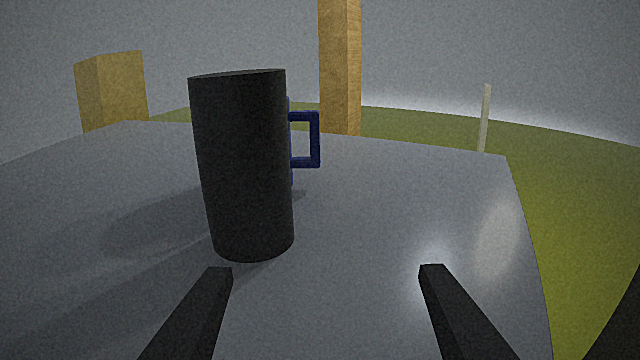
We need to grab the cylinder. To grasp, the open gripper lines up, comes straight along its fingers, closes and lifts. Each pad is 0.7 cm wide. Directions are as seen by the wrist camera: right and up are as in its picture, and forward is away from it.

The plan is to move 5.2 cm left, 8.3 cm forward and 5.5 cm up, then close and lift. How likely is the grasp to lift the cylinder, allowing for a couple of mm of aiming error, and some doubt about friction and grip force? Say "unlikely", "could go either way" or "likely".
likely
